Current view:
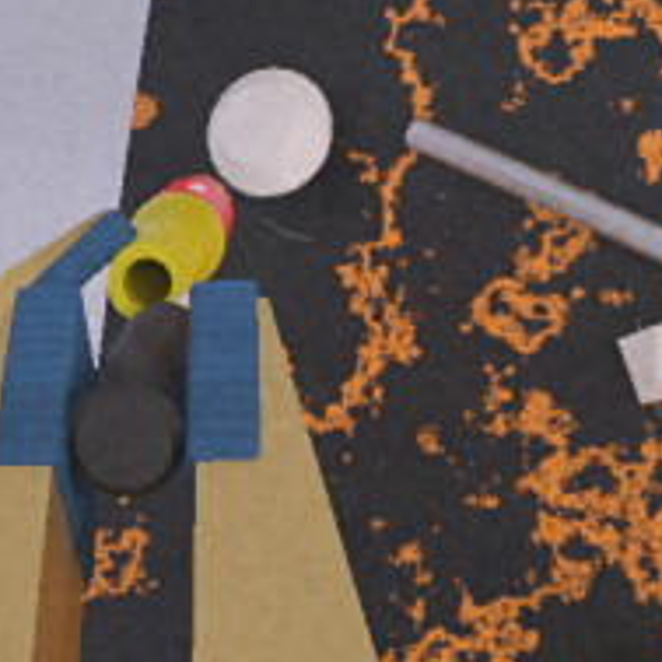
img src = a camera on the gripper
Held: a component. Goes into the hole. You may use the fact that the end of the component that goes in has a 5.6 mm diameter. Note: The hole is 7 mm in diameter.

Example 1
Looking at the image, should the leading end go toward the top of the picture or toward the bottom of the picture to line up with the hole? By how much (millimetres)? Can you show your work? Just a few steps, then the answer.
Leading end at (185, 295), hole at (147, 282)
Gap along the axis ≈ 1.0 mm
Pushed straight in, it lands at (186, 294)
Its miss has a component of 11.9 px toward the bottom of the picture
Scale that way ≈ 7.19 px/mm
Offset = 11.9 / 7.19 = 1.7 mm
=> 1.7 mm up
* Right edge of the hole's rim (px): (172, 282)
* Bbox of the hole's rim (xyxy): [122, 257, 172, 307]
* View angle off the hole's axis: 9 degrees
